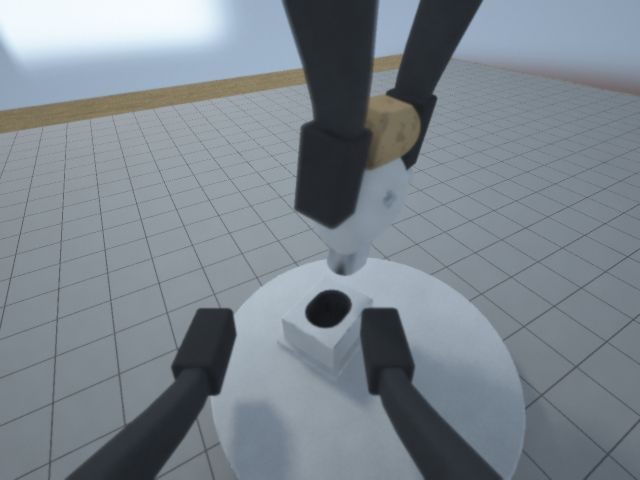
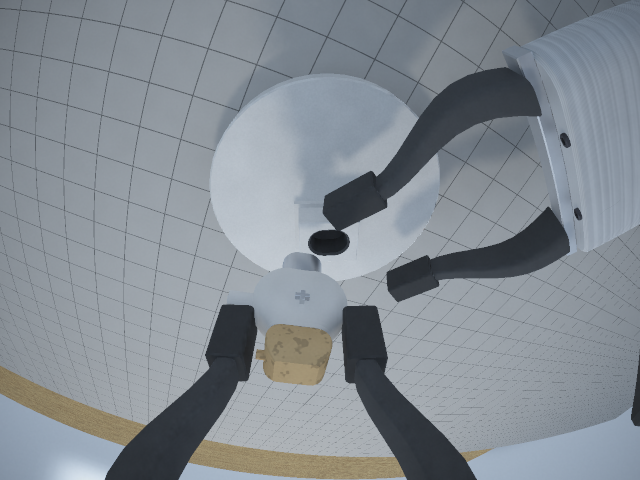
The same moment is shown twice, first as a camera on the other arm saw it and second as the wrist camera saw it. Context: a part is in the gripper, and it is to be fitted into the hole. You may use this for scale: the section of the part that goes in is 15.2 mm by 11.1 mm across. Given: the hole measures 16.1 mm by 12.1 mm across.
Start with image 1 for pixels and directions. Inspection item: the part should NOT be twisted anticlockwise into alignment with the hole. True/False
False

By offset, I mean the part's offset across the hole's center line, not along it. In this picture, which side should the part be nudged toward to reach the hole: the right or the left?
It should be nudged toward the left.

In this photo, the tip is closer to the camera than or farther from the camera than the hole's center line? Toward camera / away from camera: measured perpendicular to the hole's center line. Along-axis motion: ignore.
farther

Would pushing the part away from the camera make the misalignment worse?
Yes

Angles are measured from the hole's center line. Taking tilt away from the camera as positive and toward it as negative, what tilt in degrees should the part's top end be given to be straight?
+2°

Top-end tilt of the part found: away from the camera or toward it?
The top end is tilted 2° toward the camera.

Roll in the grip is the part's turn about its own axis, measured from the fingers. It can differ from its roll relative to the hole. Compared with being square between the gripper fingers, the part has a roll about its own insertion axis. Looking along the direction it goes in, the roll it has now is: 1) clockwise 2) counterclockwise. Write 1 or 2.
1

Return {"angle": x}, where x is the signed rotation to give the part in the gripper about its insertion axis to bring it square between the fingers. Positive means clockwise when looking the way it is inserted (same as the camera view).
{"angle": -9}
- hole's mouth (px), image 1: [328, 307]
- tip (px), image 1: [346, 262]
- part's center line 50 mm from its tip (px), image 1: [380, 118]
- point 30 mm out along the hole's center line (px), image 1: [328, 239]
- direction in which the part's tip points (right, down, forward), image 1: [-0.12, 0.75, 0.65]
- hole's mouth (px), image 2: [328, 243]
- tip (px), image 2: [302, 264]
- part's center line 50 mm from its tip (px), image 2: [295, 364]
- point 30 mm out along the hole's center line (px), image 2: [335, 294]
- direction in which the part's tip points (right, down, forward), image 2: [-0.01, -0.49, 0.87]
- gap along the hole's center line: 12.5 mm
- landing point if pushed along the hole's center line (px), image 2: [301, 244]
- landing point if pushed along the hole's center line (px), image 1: [345, 287]

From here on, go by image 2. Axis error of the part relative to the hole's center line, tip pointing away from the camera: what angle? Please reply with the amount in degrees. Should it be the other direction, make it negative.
8

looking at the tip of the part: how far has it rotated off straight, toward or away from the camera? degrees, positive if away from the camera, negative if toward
+8°
